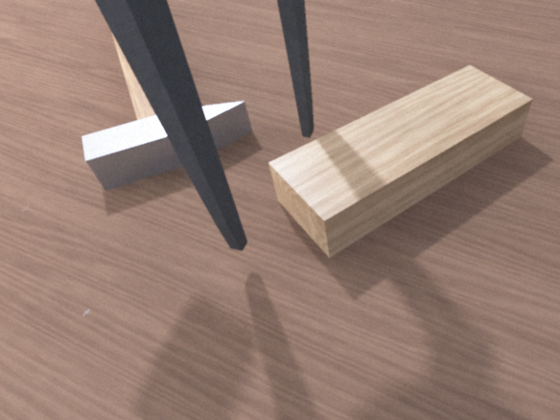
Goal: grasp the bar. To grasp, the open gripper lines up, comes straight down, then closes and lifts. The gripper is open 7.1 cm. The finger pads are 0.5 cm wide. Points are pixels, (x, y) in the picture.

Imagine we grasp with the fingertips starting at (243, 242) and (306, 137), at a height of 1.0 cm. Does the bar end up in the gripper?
No.
